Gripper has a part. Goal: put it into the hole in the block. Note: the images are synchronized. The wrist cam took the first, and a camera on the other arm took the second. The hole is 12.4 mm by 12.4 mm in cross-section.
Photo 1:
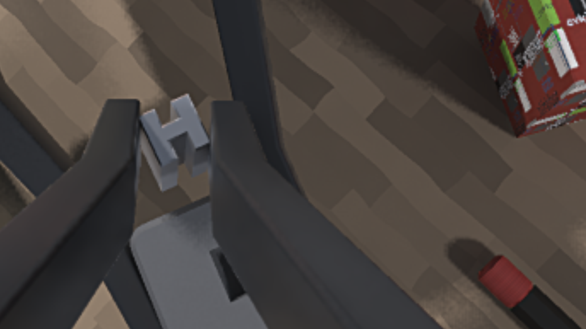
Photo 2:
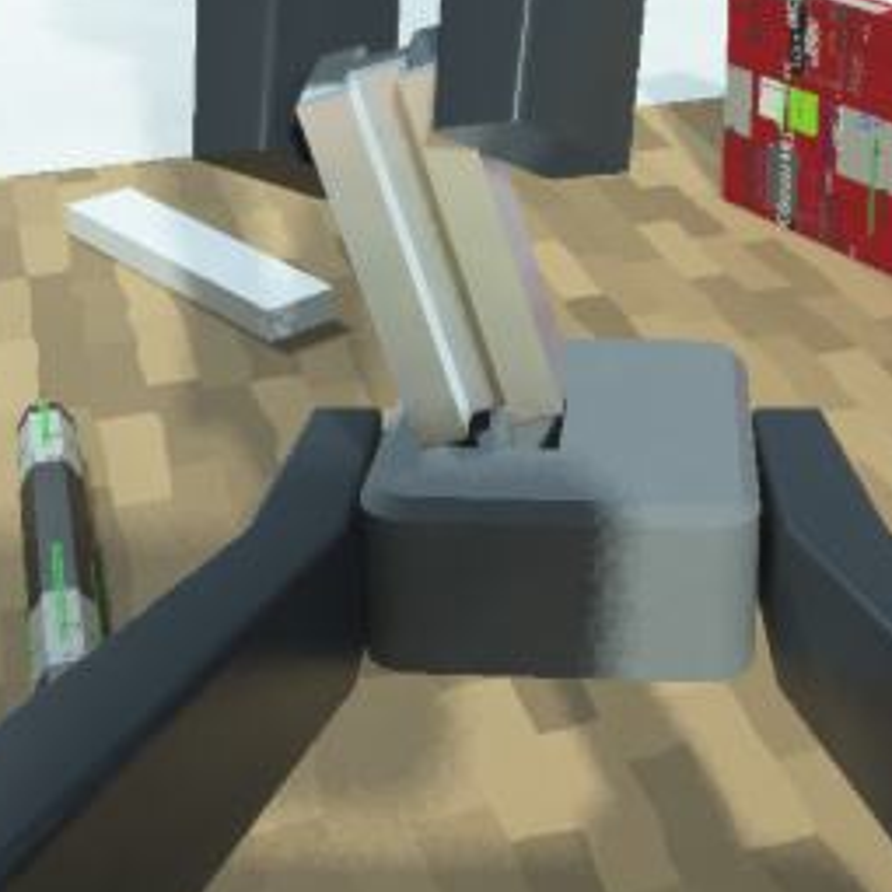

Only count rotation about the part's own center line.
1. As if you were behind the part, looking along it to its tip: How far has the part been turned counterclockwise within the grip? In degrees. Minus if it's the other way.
26

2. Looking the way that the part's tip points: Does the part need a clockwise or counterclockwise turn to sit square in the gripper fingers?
clockwise

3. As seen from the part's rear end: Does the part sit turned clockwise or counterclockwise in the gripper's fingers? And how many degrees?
counterclockwise, 26 degrees

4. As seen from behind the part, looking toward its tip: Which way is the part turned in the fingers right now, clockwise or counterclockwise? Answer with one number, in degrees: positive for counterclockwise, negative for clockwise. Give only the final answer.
26

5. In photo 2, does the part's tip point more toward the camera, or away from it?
away
